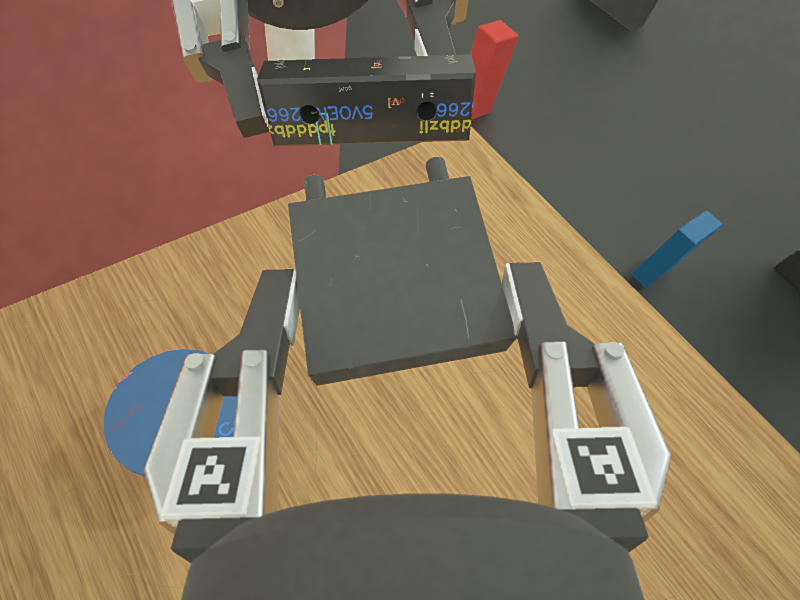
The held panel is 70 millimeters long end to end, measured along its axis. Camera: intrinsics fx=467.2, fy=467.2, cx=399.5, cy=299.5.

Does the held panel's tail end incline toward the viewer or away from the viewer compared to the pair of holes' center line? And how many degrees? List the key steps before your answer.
If it were straight, the held panel would be seen about 35° from end-on
It's seen about 53° from end-on
Its tail end leans 53 - 35 = 18° away from the viewer, so its leading end points toward the viewer
Final answer: away, 18 degrees

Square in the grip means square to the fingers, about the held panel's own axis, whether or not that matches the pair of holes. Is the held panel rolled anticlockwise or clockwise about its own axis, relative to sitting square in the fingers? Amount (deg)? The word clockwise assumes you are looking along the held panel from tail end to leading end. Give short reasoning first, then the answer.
Across its leading end, its midline runs from (303, 181) to (443, 160)
Square in the fingers, that would run from (304, 182) to (443, 159)
So it's rolled about 2° clockwise
Final answer: clockwise, 2 degrees

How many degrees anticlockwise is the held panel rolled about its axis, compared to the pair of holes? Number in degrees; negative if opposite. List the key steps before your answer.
Across its leading end, its midline runs from (303, 181) to (443, 160)
Matched to the pair of holes, that would run from (303, 181) to (443, 160)
So it's rolled about 0°
Final answer: 0

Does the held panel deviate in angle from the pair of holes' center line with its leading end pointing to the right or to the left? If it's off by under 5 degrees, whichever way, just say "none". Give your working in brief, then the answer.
Leading end at (374, 170)
50 mm back along its center line: (401, 302)
If it were straight, that would be at (371, 276)
The difference has a component of 32.8 px to the right
At about 3.39 px/mm, that's 32.8 / 3.39 = 9.7 mm
Its tail end leans asin(9.7 / 50) = 11° that way, so its leading end points to the left
Final answer: left

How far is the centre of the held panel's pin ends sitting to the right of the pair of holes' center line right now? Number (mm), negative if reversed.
+3.1

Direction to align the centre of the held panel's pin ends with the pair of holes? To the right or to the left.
left

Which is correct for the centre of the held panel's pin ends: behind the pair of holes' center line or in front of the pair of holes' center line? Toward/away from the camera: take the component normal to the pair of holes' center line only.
behind

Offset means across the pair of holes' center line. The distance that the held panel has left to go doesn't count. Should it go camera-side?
Yes.

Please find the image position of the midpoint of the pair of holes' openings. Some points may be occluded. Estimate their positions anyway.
(368, 113)

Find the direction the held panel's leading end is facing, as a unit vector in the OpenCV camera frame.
[-0.19, -0.91, 0.36]

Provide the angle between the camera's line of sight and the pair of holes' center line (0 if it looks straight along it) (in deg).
28 degrees

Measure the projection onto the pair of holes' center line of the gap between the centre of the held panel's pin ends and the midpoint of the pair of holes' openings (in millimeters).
22.4 mm

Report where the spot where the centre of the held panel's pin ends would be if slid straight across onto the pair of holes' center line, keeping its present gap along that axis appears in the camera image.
(366, 147)

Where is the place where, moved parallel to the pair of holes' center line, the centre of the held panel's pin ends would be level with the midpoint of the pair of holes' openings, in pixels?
(375, 136)

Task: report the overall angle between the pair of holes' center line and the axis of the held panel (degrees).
21 degrees
